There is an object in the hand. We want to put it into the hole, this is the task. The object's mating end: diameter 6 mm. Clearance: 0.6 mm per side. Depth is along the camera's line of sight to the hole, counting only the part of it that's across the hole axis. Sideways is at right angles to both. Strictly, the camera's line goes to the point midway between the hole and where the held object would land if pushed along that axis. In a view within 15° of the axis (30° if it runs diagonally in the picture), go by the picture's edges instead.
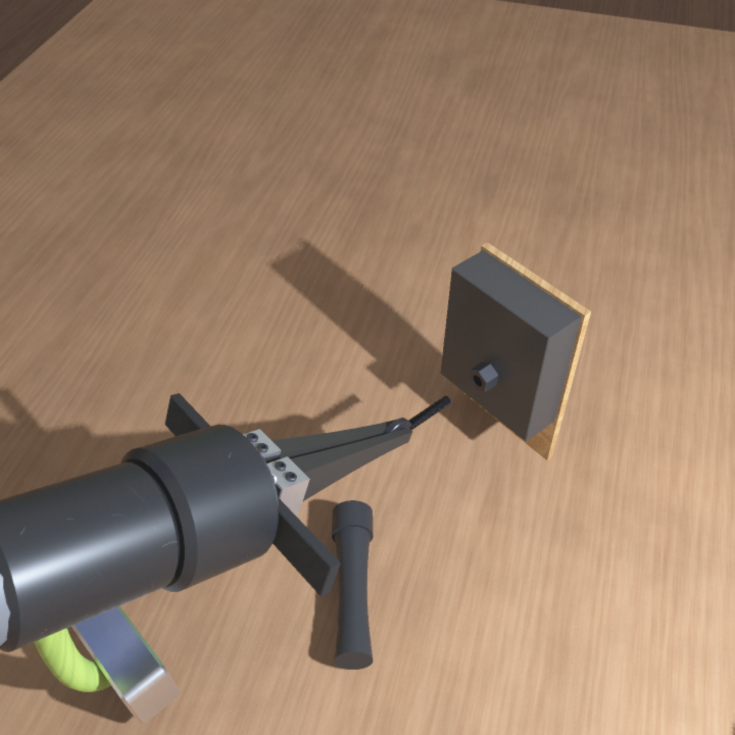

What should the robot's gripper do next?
Move the object 7.2 mm closer to the camera. Then push it straight in.

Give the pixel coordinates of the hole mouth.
(477, 381)

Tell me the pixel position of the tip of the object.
(448, 399)

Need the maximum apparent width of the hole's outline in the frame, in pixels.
13 px

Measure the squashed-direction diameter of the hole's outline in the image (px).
7 px

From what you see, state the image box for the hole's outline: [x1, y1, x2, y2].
[472, 375, 481, 386]

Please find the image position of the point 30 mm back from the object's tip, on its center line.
(408, 425)

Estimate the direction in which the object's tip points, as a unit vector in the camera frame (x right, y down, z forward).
[0.76, -0.46, 0.46]

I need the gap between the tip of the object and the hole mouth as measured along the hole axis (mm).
18.5 mm

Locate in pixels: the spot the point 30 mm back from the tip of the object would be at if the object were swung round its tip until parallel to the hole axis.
(408, 425)

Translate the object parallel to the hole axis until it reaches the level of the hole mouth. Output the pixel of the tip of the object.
(471, 384)
